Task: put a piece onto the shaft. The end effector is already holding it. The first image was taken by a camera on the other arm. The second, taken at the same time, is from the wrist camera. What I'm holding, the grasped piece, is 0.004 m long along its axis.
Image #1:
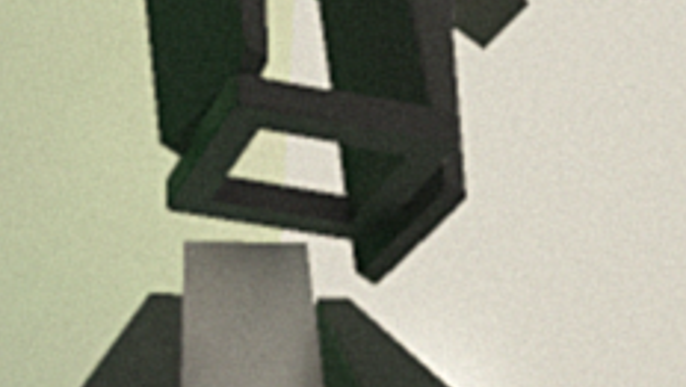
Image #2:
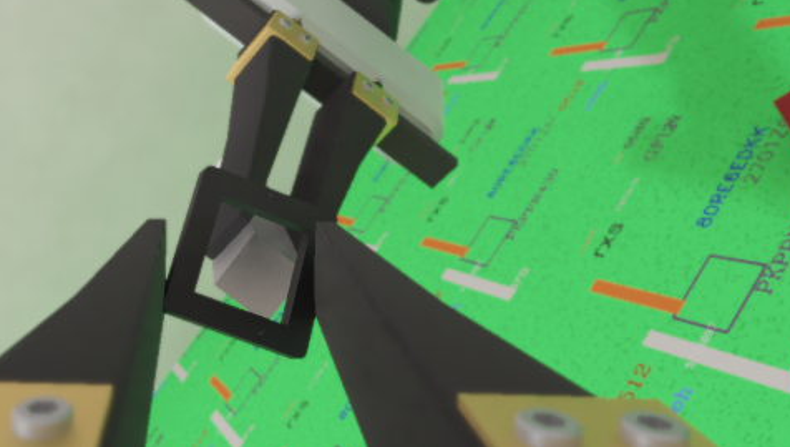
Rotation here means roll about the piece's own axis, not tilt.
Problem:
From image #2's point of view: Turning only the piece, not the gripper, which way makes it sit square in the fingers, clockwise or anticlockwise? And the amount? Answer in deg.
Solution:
16° anticlockwise
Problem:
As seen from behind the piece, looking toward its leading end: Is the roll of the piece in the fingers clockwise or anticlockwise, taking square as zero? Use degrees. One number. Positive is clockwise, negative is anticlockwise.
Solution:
+16
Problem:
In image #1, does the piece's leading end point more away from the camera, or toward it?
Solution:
toward
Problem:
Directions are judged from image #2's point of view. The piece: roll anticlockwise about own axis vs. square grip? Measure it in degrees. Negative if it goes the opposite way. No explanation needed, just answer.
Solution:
-16
